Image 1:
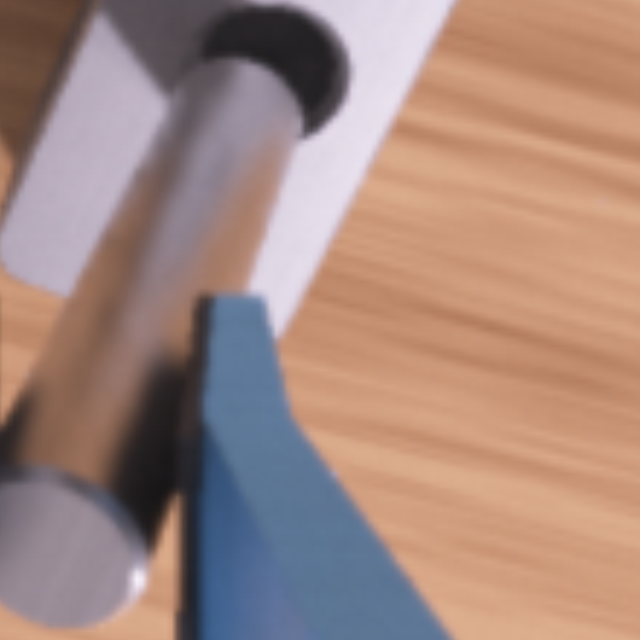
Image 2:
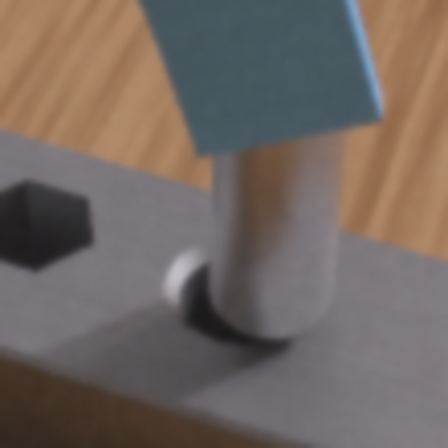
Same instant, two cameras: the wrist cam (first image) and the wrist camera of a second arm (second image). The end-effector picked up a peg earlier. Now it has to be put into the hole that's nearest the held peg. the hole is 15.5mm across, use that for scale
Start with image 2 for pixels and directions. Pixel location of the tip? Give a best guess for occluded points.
(270, 289)
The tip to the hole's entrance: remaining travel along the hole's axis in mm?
3 mm
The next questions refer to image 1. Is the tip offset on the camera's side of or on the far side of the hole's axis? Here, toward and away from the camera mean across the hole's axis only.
Far side
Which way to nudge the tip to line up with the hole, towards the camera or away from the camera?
Towards
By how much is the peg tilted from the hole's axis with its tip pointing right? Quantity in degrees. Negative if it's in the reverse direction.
12
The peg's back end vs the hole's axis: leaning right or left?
Left
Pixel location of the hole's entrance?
(267, 74)
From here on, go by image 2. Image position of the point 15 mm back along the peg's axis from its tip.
(275, 215)
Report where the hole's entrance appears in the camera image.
(242, 289)
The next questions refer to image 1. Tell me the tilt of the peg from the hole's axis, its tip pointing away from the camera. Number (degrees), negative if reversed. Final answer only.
0
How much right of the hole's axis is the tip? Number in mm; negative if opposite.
-3
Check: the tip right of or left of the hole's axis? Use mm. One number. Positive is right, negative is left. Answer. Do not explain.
-3
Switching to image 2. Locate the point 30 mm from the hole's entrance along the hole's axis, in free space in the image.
(252, 95)
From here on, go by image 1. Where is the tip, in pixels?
(237, 115)
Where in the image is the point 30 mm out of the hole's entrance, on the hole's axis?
(265, 249)
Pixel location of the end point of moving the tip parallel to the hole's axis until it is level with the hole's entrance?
(238, 99)
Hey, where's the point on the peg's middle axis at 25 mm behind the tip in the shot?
(176, 257)
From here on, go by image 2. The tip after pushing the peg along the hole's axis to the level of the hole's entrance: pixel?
(269, 308)
